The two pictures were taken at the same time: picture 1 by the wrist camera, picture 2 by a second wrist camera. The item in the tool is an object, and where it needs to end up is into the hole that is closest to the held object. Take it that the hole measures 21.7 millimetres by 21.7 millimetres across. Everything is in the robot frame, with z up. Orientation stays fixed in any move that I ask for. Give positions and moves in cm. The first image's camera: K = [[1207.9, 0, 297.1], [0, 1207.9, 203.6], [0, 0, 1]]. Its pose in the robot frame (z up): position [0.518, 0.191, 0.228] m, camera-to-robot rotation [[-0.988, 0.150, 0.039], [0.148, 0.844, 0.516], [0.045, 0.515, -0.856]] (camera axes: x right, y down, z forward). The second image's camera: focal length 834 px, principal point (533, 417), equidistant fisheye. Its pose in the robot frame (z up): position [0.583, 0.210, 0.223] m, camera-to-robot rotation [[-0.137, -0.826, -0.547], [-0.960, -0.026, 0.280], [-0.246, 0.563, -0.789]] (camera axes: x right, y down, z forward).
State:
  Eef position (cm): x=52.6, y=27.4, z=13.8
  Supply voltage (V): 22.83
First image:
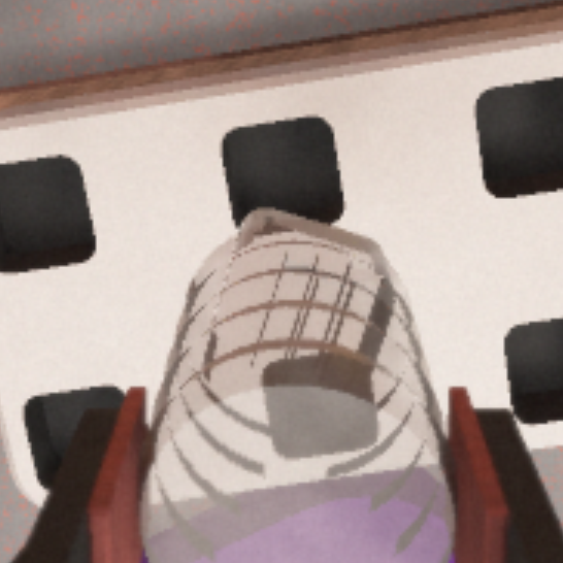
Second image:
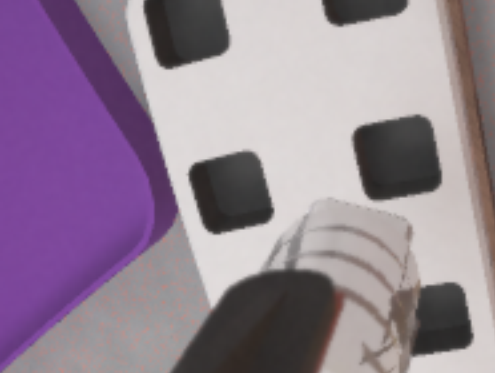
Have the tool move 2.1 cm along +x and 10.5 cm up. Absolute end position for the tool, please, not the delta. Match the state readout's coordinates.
x=54.7, y=27.4, z=24.3
